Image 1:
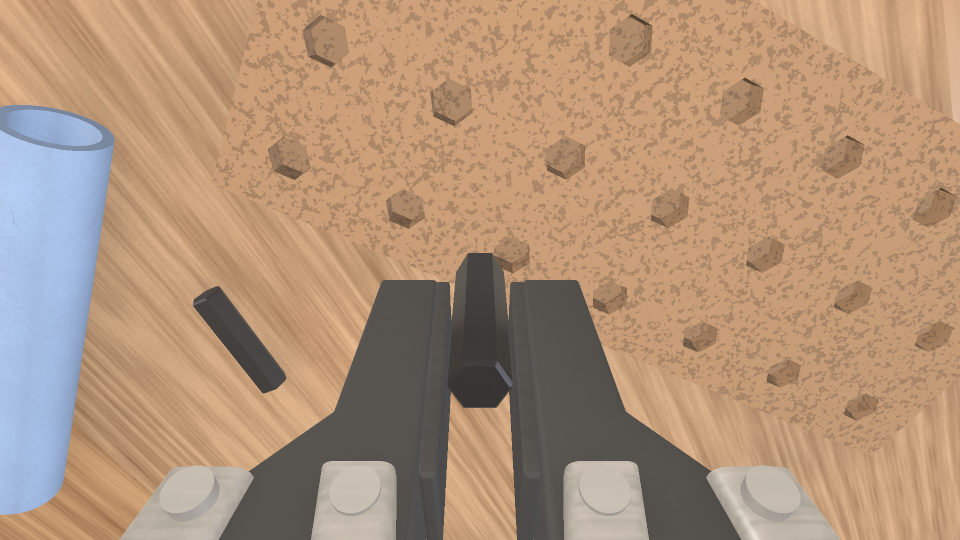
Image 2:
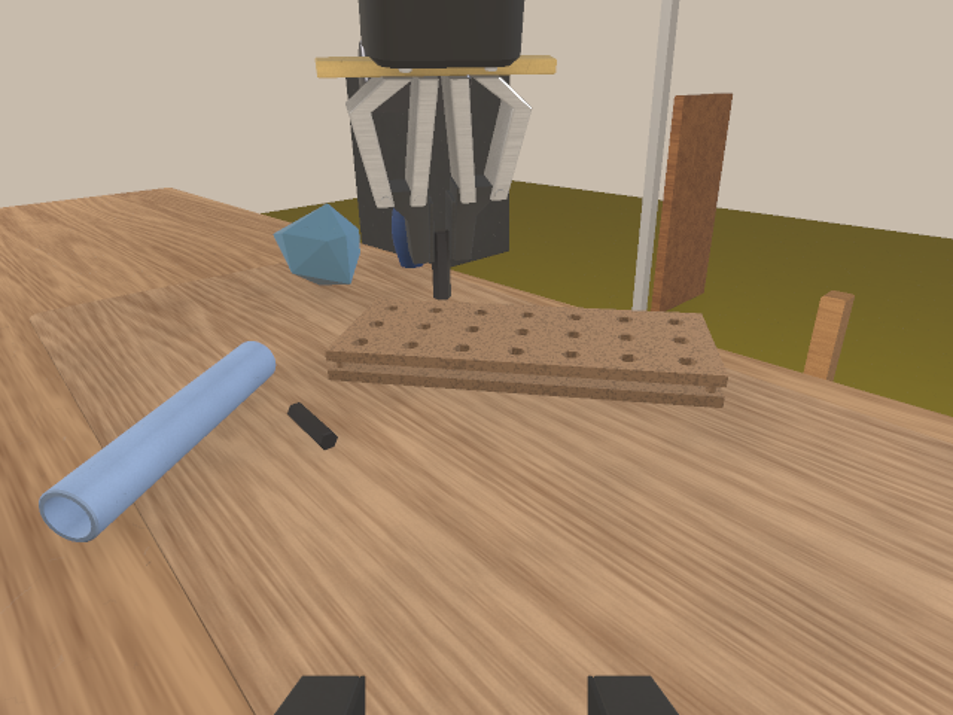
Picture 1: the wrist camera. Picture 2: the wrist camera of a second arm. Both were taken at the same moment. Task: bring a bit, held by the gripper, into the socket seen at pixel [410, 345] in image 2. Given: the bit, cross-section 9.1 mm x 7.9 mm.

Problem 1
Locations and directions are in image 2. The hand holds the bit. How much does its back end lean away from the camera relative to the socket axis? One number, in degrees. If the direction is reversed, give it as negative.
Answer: 0
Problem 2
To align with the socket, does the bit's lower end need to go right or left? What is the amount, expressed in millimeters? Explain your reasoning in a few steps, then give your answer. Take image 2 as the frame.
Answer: Tip at (442, 298), socket at (410, 345)
Gap along the axis ≈ 25.2 mm
Pushed straight in, it lands at (444, 343)
Its miss has a component of 33.7 px right
Scale that way ≈ 1.92 px/mm
Offset = 33.7 / 1.92 = 17.6 mm
Answer: left, 17.6 mm
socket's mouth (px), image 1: (405, 209)
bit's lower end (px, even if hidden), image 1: (480, 270)
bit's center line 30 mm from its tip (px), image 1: (480, 367)
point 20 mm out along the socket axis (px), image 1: (392, 244)
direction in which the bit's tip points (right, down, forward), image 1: [0.00, -0.45, 0.89]
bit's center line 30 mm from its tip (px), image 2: (439, 239)
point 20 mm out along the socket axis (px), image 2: (408, 309)
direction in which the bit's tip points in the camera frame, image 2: [0.02, 0.91, 0.42]
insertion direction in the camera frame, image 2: [0.02, 0.91, 0.42]
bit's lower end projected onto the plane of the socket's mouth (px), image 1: (480, 222)
